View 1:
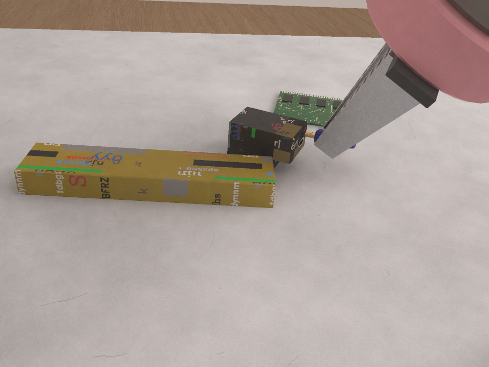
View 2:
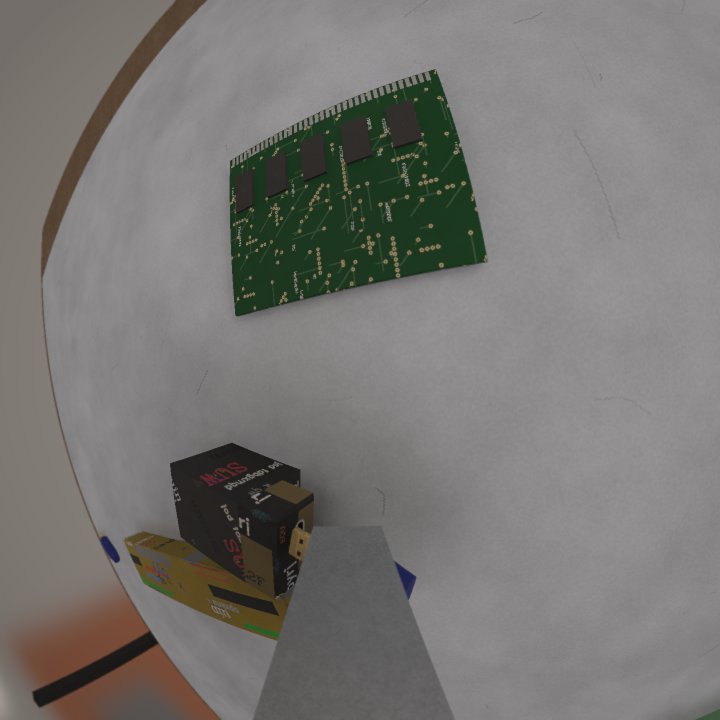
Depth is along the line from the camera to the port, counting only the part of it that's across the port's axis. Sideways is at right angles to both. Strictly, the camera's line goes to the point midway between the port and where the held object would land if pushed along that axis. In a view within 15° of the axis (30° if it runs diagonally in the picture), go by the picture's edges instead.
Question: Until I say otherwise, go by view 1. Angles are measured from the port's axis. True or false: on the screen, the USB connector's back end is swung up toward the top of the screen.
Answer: True
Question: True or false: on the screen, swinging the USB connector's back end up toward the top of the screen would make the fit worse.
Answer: True
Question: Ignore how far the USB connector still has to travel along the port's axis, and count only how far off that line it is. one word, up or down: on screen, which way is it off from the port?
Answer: up
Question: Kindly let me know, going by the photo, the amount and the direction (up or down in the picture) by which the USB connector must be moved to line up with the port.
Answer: Down, 5.9 mm
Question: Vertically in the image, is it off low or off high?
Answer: High
